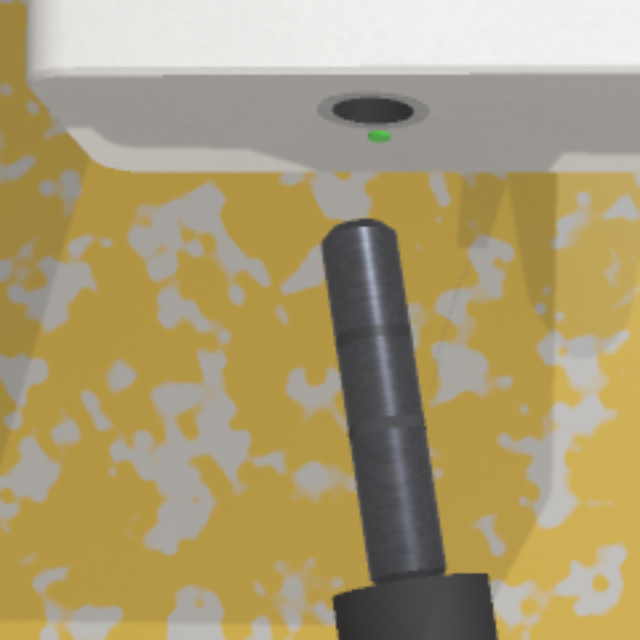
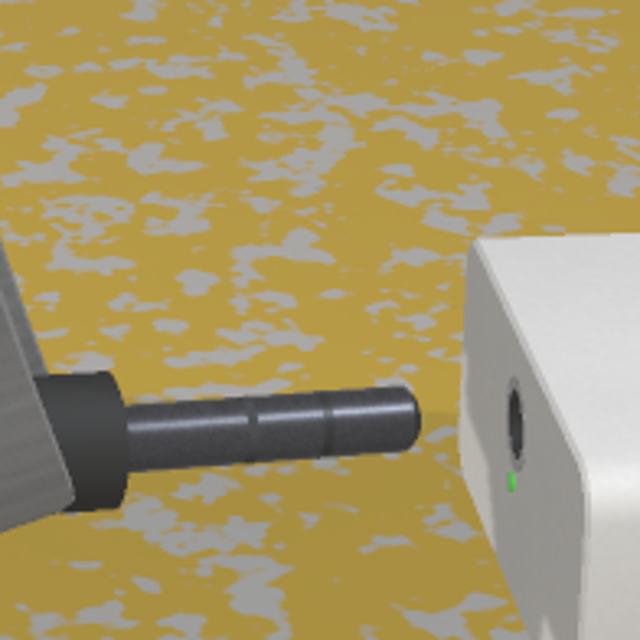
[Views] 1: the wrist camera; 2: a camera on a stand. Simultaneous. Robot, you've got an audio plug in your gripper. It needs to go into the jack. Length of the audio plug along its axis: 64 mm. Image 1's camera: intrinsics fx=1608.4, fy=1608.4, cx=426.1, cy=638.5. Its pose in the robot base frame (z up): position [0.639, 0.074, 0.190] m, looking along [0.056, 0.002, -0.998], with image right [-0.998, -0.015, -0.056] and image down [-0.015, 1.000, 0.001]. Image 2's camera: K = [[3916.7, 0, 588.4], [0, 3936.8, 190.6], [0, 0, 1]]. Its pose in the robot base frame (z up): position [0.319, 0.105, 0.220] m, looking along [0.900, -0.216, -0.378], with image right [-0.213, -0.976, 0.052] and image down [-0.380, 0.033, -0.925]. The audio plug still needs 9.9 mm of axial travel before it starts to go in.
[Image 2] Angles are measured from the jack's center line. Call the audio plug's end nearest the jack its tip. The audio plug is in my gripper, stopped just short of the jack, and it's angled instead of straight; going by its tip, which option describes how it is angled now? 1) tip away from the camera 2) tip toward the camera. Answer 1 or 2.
1

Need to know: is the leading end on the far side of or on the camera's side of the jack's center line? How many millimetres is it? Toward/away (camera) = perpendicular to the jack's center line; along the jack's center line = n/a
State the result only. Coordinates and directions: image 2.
1 mm to the far side

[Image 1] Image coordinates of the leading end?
[357, 228]

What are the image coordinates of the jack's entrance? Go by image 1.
[373, 110]

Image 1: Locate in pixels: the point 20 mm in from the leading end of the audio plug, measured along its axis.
[392, 466]

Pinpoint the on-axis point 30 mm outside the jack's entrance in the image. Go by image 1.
[367, 473]

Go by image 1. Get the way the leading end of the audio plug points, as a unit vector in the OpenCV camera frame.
[-0.15, -0.99, 0.06]

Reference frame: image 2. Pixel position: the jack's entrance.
[516, 424]

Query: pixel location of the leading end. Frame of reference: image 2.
[413, 417]

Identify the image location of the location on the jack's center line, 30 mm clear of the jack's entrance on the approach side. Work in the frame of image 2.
[205, 438]

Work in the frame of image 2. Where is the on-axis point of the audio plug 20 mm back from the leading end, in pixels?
[213, 432]

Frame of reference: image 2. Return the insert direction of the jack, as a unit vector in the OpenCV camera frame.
[0.98, -0.03, 0.22]

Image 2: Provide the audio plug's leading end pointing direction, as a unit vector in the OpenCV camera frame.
[0.92, -0.05, 0.38]

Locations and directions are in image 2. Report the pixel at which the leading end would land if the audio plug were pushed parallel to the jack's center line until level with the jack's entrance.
[514, 413]

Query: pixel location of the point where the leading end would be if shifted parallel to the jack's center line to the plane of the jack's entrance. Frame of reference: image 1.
[358, 108]

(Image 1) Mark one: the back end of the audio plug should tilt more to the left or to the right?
left
